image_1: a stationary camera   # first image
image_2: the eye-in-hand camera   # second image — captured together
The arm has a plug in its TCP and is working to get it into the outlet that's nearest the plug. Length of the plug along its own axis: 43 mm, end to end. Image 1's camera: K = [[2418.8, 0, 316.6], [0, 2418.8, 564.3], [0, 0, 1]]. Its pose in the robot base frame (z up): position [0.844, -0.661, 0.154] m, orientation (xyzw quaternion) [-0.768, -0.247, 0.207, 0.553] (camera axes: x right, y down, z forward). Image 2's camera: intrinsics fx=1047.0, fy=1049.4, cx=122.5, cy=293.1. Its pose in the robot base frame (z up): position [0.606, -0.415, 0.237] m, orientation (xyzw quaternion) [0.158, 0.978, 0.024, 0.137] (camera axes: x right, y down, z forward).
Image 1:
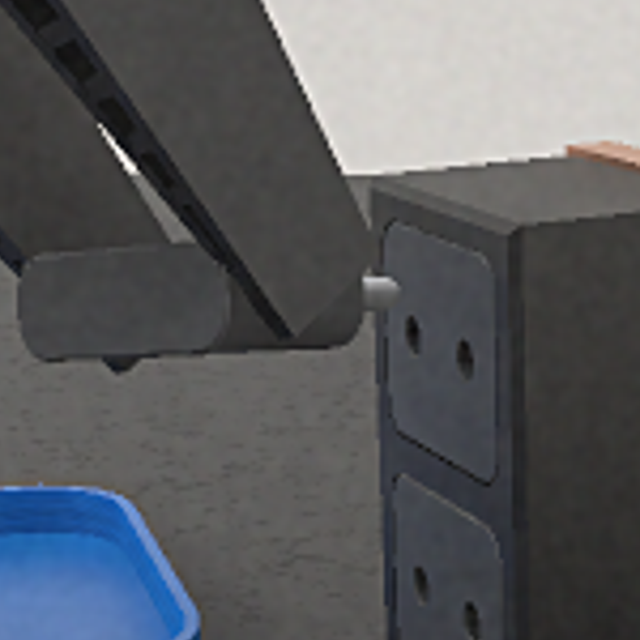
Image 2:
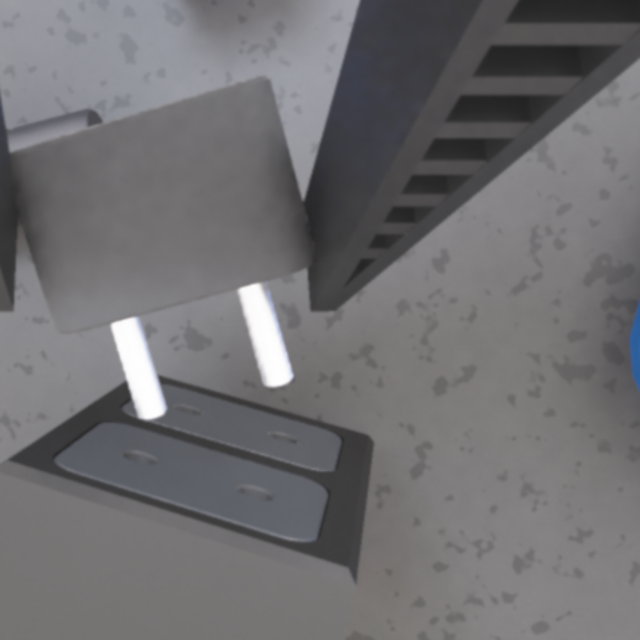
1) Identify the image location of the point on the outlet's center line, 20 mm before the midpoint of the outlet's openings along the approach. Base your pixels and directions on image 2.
(227, 352)

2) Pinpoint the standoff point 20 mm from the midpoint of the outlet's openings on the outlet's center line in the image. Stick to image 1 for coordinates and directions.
(306, 365)

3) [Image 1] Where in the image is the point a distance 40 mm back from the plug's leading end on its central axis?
(131, 303)

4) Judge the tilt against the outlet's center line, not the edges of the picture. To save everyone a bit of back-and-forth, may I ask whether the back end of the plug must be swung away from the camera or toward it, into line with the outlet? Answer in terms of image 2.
Away

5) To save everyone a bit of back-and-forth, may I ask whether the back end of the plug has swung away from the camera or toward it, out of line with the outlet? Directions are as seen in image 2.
Toward

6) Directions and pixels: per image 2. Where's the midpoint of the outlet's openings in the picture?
(197, 474)

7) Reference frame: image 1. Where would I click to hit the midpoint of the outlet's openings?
(437, 349)

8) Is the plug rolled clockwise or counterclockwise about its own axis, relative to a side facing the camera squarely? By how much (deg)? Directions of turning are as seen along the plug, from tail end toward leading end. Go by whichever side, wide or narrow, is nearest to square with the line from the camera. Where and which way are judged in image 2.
Clockwise, 4 degrees

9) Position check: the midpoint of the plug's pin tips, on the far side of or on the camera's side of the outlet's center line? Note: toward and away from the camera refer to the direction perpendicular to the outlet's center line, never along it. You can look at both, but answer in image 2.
Camera's side

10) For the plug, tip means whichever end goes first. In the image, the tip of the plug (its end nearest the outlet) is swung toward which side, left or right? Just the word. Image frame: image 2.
right

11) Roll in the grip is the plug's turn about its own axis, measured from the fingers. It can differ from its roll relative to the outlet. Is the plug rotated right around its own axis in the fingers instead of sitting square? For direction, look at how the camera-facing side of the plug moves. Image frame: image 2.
No

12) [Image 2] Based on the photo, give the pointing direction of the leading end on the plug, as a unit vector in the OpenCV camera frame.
[0.29, 0.94, 0.18]

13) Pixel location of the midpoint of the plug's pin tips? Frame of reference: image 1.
(337, 297)

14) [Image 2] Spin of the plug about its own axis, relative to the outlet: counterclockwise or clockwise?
Counterclockwise

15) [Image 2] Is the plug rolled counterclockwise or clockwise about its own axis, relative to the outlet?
Counterclockwise

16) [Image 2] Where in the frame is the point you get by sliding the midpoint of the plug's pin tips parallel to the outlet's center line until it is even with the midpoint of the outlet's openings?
(192, 492)

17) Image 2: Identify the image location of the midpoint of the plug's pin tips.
(215, 399)

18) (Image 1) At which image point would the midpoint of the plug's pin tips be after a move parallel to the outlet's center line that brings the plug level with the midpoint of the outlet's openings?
(433, 286)

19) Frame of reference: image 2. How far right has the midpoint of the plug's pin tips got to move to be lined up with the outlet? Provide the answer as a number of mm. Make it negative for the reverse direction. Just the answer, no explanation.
0

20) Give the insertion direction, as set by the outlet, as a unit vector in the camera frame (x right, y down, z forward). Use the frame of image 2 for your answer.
[-0.22, 0.96, 0.15]
